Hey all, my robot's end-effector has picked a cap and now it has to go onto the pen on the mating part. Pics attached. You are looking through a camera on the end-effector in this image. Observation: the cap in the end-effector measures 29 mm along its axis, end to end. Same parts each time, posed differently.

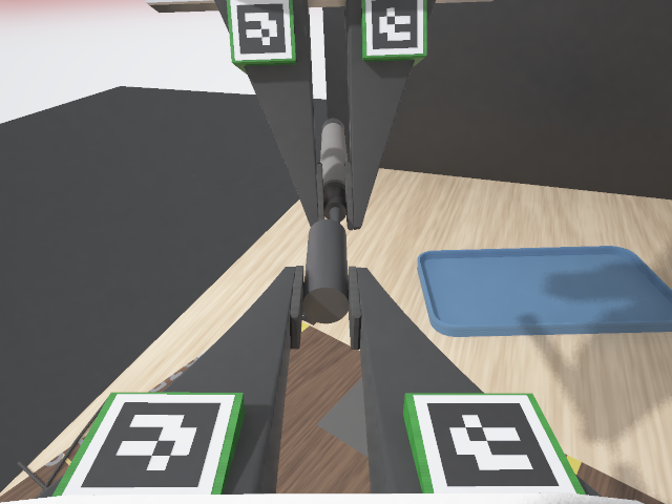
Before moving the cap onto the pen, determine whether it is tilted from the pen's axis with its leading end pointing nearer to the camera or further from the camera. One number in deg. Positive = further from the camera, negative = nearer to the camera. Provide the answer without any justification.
-6.6

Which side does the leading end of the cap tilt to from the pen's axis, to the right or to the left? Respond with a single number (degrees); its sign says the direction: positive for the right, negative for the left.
0.6
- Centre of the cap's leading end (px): [327, 235]
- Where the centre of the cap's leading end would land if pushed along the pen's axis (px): [327, 223]
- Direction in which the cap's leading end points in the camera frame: [-0.01, -0.53, 0.85]

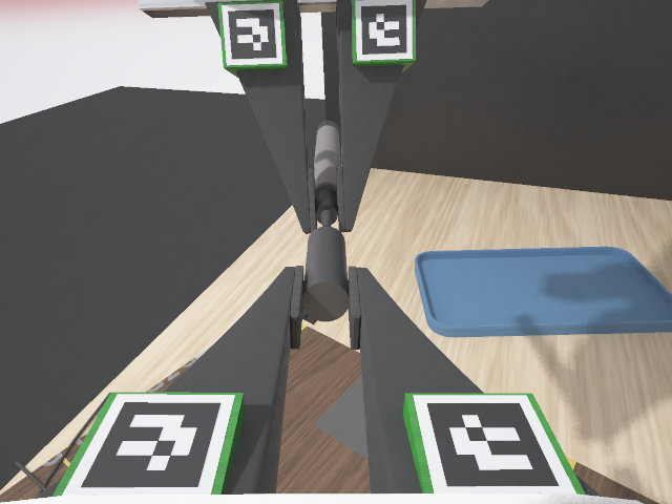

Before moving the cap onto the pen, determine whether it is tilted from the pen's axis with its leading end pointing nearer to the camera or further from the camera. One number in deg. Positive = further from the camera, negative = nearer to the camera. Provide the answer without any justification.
0.0

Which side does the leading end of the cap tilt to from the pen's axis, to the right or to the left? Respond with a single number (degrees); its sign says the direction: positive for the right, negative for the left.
0.0
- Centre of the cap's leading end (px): [326, 242]
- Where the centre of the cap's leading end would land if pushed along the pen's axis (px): [326, 228]
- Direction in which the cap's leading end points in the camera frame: [-0.02, -0.43, 0.90]

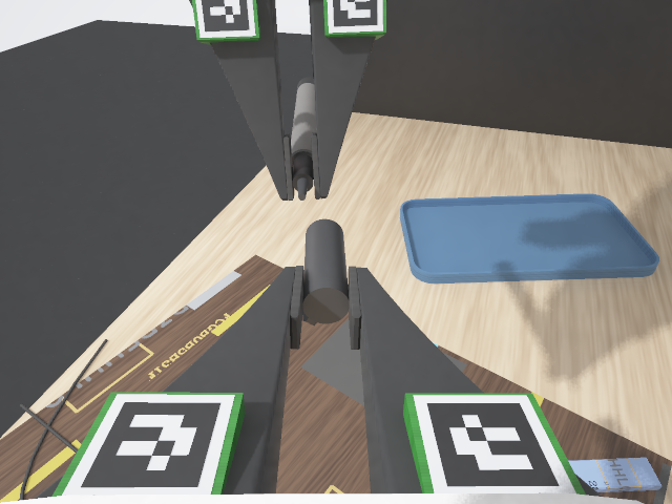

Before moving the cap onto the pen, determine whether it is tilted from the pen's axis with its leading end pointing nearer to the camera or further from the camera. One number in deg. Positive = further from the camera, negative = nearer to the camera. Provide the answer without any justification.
0.0

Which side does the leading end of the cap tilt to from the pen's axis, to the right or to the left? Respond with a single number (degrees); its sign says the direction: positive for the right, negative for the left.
0.0
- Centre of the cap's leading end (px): [324, 234]
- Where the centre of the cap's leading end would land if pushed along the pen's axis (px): [323, 198]
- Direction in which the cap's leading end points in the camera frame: [-0.04, -0.54, 0.84]

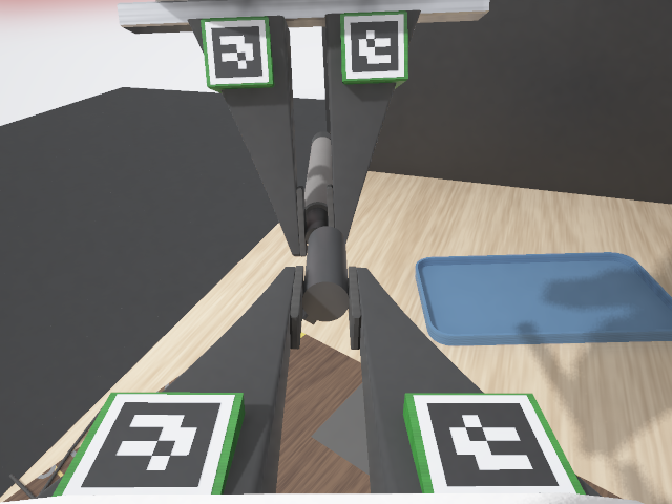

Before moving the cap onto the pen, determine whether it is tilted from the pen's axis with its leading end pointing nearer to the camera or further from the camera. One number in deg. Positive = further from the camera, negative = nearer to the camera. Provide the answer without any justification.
0.0

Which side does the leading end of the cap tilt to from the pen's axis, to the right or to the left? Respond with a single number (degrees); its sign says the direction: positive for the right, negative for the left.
0.0
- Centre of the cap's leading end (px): [327, 242]
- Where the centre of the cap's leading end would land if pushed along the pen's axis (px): [327, 240]
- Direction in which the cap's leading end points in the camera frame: [-0.02, -0.43, 0.90]

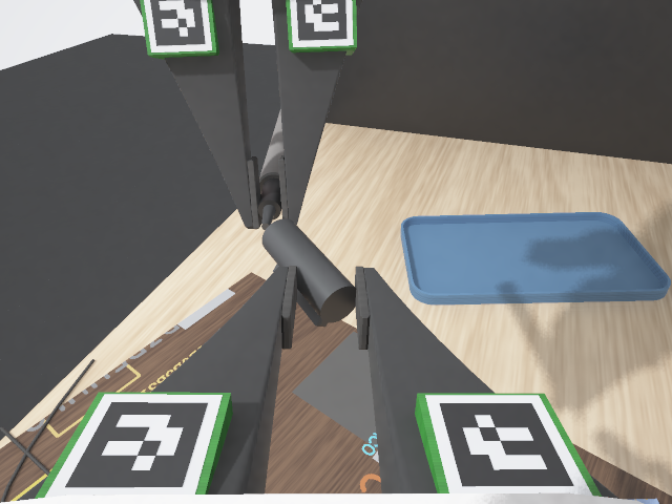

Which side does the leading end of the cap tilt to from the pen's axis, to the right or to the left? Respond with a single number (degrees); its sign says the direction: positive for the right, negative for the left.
-32.4
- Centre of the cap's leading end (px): [279, 235]
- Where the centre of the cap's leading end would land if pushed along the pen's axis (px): [281, 220]
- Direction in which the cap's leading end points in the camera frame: [-0.54, -0.53, 0.65]

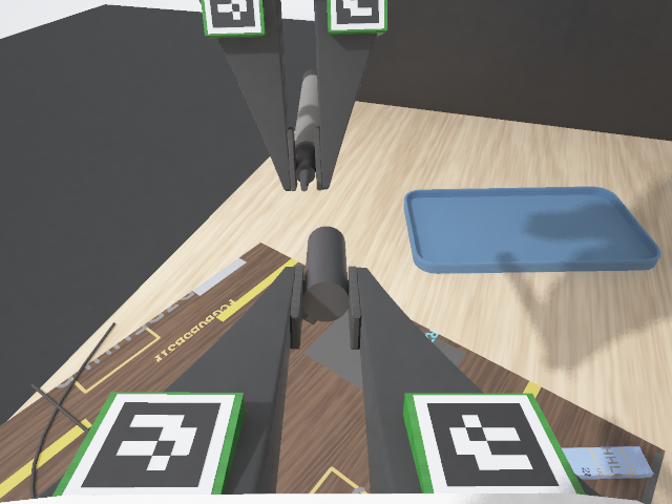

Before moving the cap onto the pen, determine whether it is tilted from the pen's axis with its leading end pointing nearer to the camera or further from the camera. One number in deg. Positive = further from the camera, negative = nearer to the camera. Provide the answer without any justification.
8.1

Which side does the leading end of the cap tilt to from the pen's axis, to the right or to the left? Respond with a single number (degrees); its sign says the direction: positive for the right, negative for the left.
0.6
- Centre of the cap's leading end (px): [326, 242]
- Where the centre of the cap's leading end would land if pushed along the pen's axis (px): [326, 193]
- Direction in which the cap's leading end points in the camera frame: [-0.02, -0.43, 0.90]

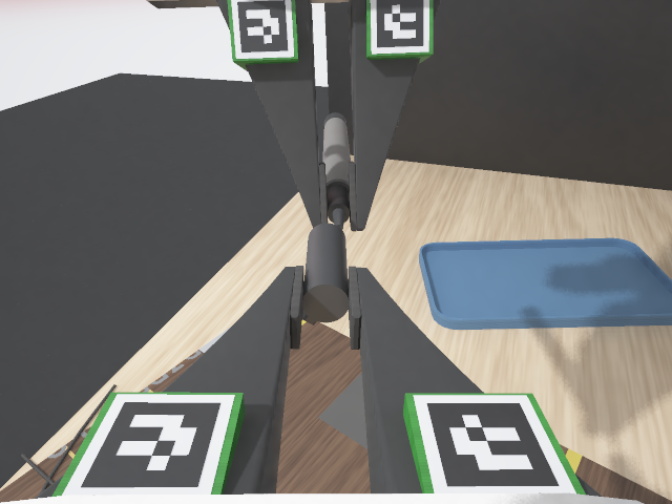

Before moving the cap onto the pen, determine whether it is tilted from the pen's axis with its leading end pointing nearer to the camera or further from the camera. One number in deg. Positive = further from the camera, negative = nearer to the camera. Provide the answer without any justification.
-1.5

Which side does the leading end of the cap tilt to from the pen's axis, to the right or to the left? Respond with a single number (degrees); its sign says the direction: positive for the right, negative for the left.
0.2
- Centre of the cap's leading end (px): [326, 239]
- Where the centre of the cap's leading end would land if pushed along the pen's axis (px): [327, 230]
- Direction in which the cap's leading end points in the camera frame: [-0.02, -0.48, 0.88]

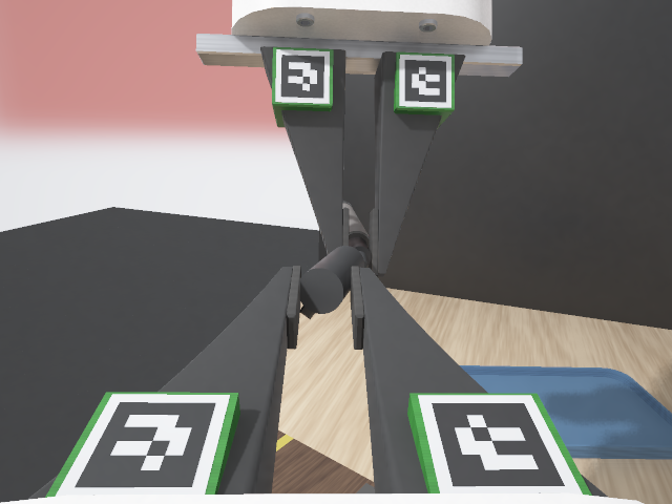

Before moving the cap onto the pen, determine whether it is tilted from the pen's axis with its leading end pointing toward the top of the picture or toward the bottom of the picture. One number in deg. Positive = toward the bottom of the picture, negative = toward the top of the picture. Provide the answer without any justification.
1.3

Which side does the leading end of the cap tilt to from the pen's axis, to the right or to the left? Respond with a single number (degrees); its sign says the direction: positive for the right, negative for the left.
14.1
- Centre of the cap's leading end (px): [346, 263]
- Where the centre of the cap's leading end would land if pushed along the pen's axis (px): [346, 262]
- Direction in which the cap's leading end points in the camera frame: [0.20, -0.16, 0.97]
